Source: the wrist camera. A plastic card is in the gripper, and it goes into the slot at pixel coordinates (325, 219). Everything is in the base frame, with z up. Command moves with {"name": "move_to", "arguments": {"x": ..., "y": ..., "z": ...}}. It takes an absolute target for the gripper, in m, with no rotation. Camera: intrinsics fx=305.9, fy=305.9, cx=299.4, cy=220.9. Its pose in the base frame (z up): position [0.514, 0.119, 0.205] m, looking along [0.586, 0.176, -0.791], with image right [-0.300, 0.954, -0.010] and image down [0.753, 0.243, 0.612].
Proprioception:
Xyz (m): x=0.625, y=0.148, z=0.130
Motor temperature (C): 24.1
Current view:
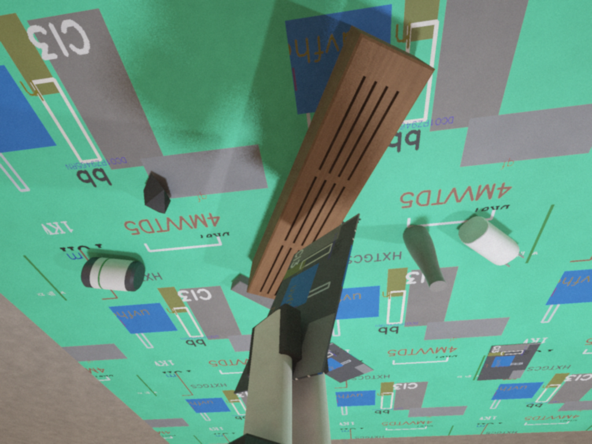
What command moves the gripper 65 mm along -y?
{"name": "move_to", "arguments": {"x": 0.625, "y": 0.083, "z": 0.130}}
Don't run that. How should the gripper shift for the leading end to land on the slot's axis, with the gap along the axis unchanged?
{"name": "move_to", "arguments": {"x": 0.632, "y": 0.153, "z": 0.130}}
